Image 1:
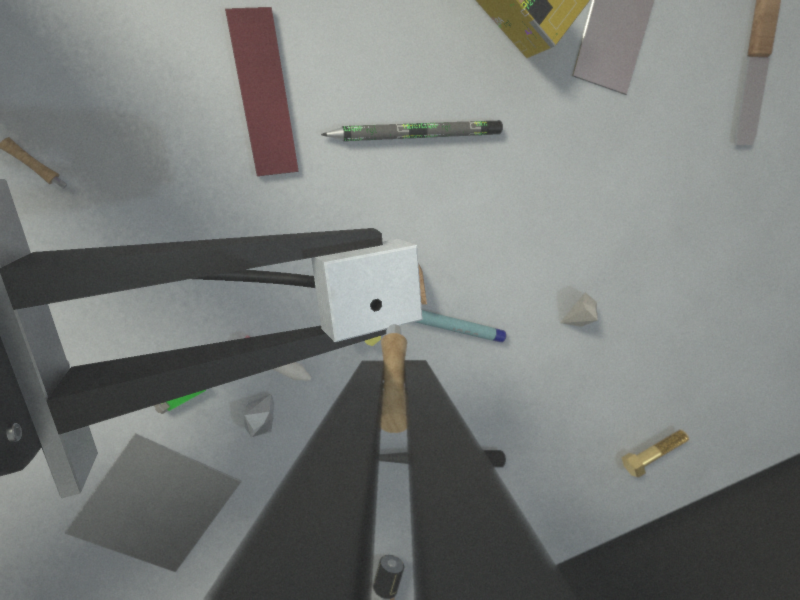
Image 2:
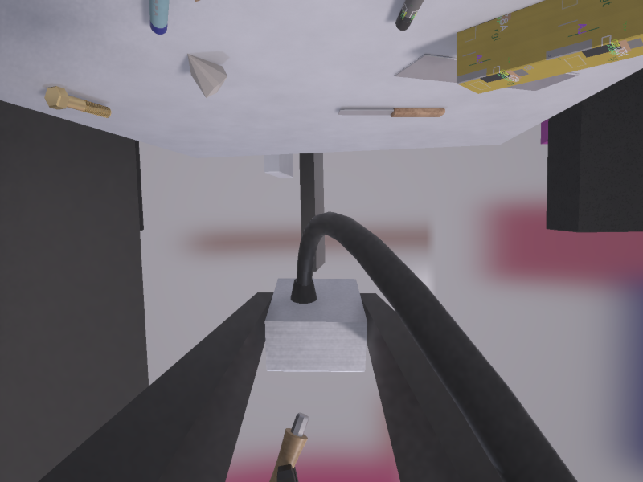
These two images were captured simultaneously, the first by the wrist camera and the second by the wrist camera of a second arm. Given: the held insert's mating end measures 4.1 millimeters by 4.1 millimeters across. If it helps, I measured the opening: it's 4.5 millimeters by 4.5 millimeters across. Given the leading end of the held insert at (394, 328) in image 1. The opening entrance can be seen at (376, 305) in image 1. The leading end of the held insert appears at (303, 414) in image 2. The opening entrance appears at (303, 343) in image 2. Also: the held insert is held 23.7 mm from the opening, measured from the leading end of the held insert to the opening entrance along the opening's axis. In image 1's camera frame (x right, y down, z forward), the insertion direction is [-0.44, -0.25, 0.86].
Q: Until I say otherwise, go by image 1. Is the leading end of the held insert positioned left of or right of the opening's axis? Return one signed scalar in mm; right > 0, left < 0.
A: -4.3
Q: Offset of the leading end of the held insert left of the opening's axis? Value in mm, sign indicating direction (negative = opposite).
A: 4.3
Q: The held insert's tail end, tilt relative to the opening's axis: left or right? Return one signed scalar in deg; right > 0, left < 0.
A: -23
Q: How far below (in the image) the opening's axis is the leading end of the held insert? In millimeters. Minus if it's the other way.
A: 0.3
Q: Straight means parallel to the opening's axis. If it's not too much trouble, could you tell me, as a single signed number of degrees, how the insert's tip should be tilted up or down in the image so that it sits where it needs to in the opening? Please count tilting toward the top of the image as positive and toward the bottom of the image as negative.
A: -23°
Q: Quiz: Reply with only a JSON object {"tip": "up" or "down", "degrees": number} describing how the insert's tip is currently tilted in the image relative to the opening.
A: {"tip": "up", "degrees": 23}
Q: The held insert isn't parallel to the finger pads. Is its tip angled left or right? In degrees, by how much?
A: 0 degrees
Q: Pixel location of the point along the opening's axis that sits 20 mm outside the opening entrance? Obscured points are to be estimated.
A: (401, 322)
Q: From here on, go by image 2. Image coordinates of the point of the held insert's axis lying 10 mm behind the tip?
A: (292, 445)
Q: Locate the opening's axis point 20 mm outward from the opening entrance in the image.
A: (303, 396)
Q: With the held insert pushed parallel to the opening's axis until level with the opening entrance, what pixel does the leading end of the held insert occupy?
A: (303, 350)
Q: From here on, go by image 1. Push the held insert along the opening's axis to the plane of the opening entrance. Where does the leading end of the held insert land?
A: (364, 307)
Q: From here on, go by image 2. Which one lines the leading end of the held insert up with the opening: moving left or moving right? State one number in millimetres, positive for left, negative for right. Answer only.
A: -0.1
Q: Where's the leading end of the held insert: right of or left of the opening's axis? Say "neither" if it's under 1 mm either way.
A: neither
